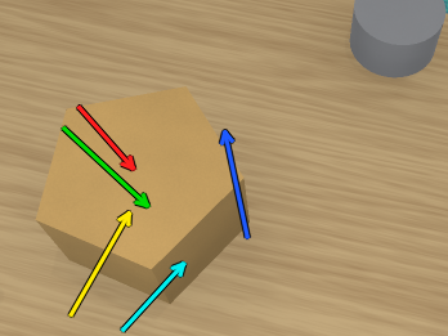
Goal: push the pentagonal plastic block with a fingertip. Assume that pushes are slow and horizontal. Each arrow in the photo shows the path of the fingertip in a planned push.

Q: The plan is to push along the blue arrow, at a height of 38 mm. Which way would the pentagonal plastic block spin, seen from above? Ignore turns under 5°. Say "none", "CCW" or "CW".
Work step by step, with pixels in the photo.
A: The push goes from (247, 237) to (224, 132).
In the photo, it goes mostly up.
The center of mass is at (147, 193). Projected to the push's height, it's at (139, 174).
The push's line passes right of the center of mass.
Pushing up, right of the center of mass, turns it counterclockwise.
Answer: CCW
